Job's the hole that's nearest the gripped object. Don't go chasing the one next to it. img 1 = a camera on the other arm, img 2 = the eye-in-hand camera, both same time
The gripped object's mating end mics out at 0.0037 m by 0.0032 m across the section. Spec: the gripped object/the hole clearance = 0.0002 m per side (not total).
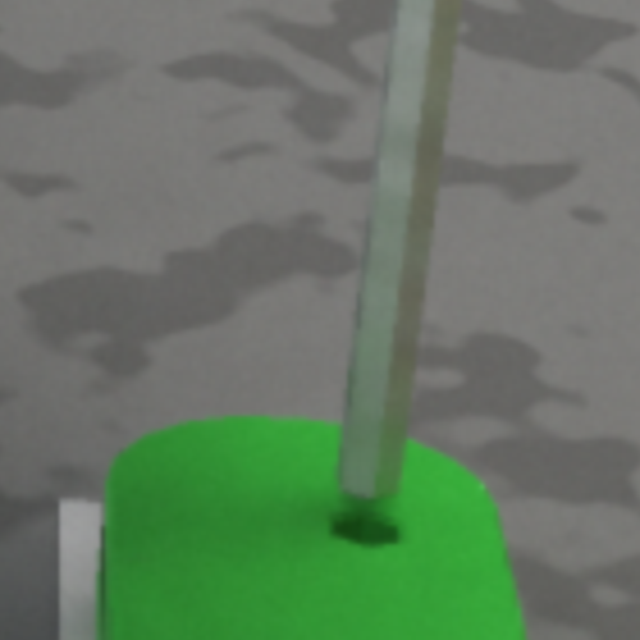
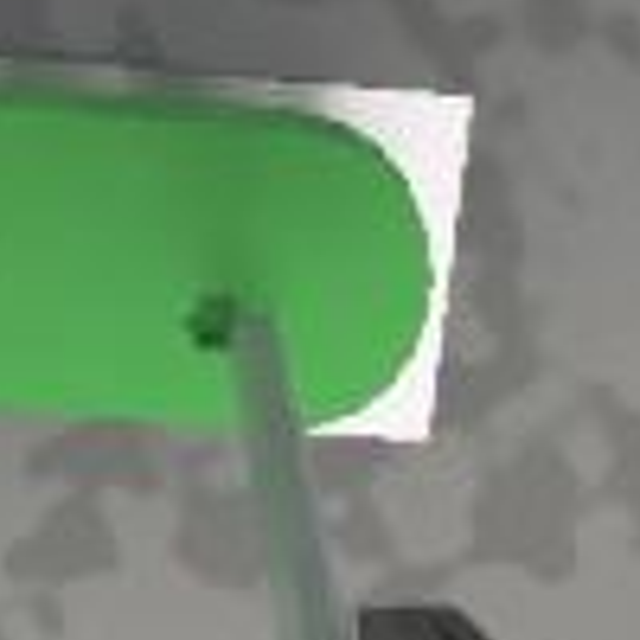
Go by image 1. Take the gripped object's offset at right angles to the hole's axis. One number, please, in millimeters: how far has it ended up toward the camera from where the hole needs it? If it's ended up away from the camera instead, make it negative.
-2.6 mm

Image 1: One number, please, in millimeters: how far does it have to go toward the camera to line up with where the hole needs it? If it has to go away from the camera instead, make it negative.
+2.6 mm

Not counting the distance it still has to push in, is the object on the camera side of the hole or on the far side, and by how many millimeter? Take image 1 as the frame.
On the far side, 2.6 mm.
